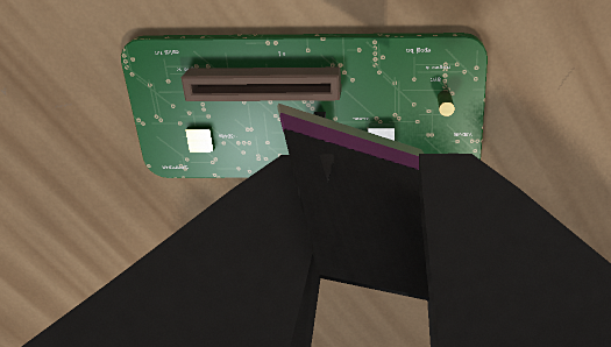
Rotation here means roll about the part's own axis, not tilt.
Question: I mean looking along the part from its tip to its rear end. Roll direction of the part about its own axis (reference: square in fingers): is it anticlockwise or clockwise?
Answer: Anticlockwise
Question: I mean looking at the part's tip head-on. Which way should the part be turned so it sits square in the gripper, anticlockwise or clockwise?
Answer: Clockwise
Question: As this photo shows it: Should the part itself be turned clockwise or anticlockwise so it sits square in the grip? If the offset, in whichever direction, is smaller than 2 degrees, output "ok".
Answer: Anticlockwise
